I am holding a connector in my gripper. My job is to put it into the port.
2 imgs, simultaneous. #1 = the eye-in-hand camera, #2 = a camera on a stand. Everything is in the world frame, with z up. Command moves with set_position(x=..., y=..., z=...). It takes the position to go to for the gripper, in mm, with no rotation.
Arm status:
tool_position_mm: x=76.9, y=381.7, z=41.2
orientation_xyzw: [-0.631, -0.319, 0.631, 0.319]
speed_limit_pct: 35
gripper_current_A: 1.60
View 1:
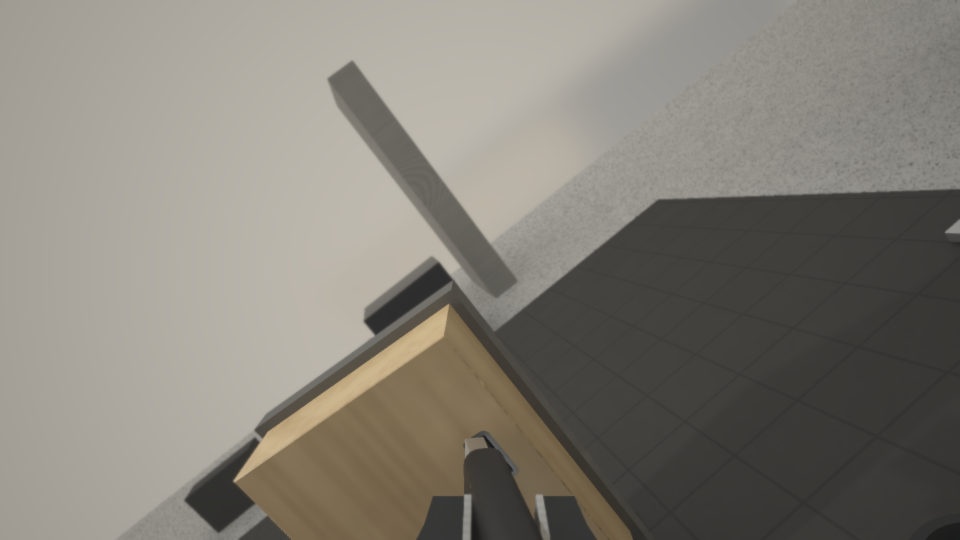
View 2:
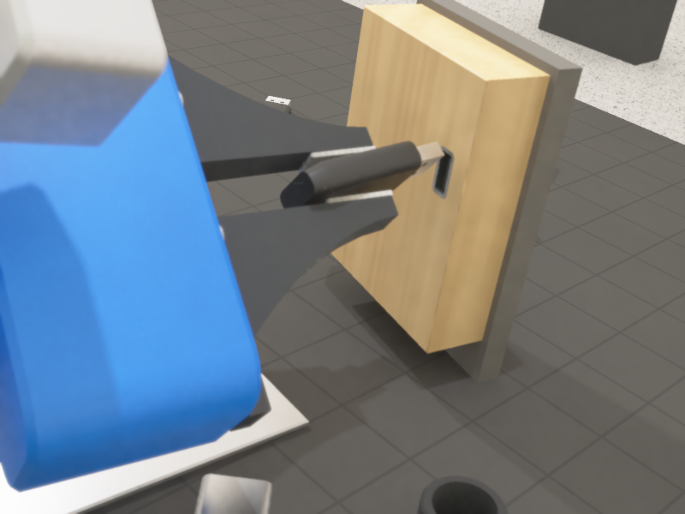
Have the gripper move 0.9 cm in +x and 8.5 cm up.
set_position(x=85.9, y=381.7, z=126.2)
